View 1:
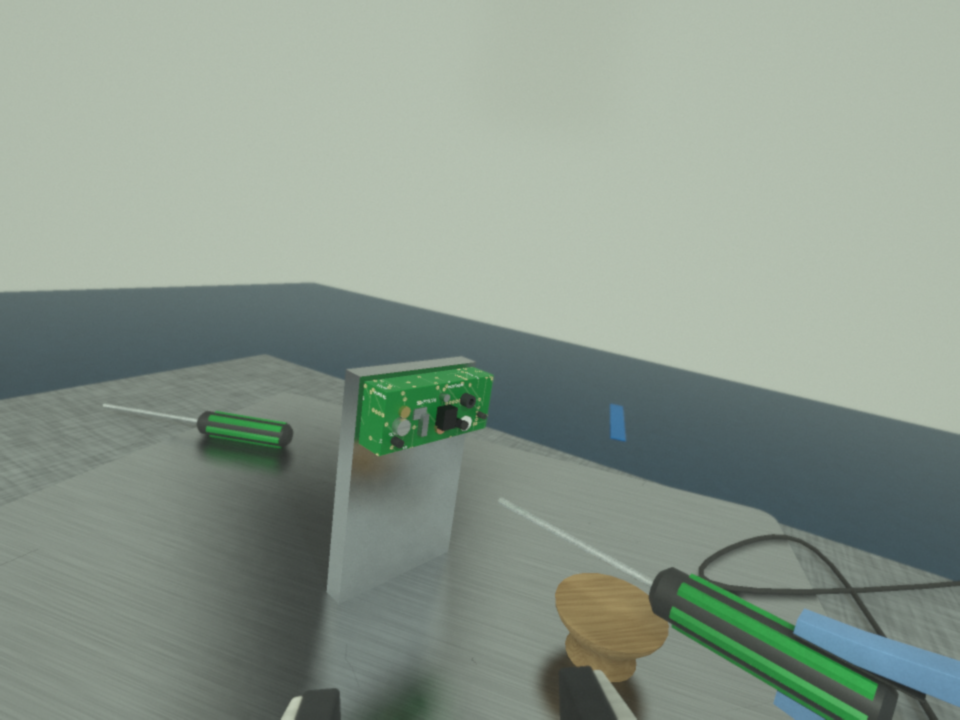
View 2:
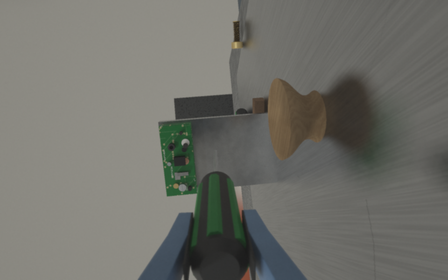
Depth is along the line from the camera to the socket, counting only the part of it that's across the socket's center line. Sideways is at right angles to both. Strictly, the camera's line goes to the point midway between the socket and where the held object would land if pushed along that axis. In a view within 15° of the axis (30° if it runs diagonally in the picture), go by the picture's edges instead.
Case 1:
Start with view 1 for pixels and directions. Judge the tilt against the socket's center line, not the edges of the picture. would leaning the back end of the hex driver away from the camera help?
yes

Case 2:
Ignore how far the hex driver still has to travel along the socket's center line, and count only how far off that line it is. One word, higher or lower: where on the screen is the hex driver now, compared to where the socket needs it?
lower

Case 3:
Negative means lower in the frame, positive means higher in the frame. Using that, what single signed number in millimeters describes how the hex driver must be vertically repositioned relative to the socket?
+35.6 mm

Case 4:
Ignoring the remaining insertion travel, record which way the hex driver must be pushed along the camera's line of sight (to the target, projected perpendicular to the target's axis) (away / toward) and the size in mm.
Toward, 18.6 mm

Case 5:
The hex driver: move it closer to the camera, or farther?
Closer

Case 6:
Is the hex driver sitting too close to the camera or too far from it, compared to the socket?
Too far
